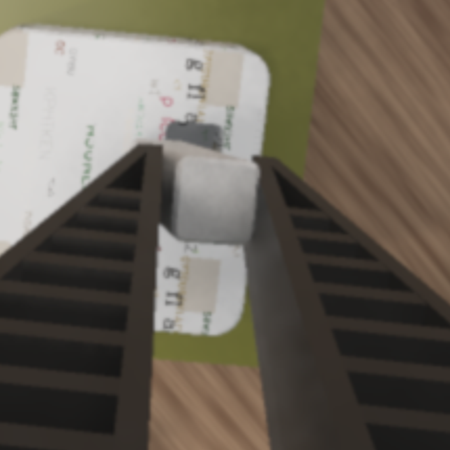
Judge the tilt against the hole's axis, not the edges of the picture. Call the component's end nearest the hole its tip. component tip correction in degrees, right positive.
5
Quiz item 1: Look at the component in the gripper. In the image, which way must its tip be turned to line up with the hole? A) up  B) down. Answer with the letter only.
A
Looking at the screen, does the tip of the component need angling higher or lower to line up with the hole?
Higher
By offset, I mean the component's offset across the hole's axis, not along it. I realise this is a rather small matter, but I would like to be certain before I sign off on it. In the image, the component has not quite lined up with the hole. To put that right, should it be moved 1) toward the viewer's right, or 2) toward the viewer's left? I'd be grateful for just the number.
1
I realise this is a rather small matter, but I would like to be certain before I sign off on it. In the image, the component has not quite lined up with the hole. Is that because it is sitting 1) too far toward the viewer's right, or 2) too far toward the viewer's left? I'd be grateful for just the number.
2
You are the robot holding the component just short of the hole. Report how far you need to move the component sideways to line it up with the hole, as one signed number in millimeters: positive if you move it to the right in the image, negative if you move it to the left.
+9.4 mm
